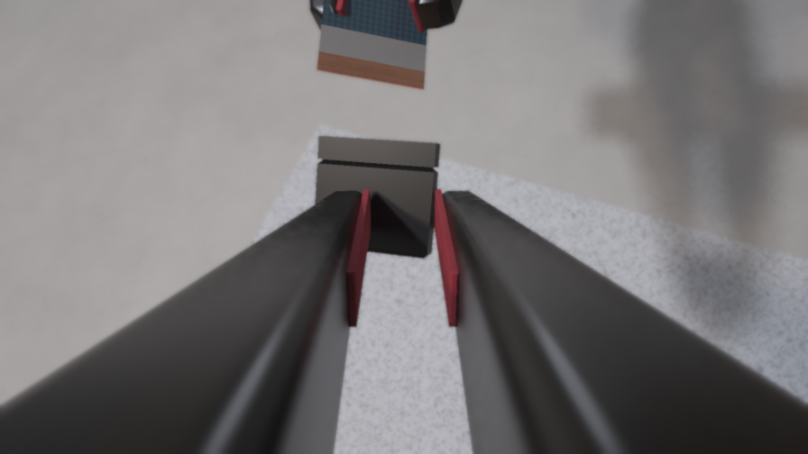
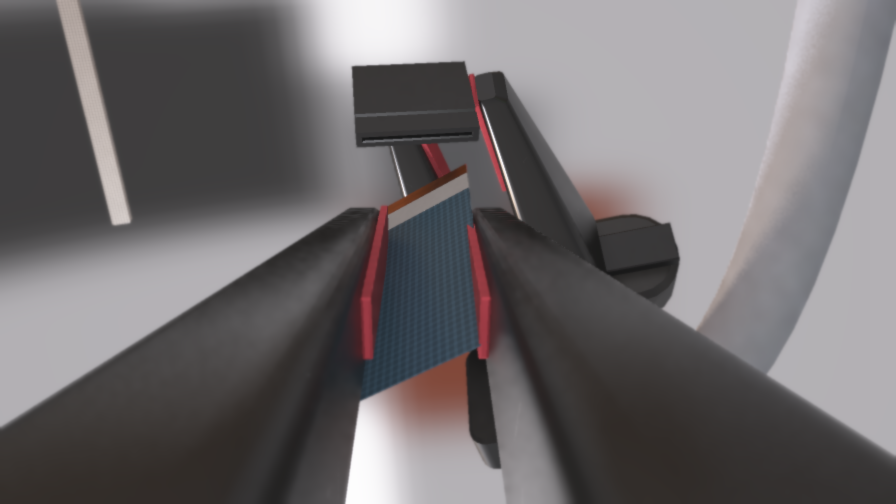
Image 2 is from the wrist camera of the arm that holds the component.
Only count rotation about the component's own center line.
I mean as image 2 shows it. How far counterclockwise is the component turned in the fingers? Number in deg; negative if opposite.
31

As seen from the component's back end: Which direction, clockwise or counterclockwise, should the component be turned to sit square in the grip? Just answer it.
Clockwise

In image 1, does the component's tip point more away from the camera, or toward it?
Toward

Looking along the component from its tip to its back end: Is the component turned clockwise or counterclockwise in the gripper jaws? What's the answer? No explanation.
Clockwise
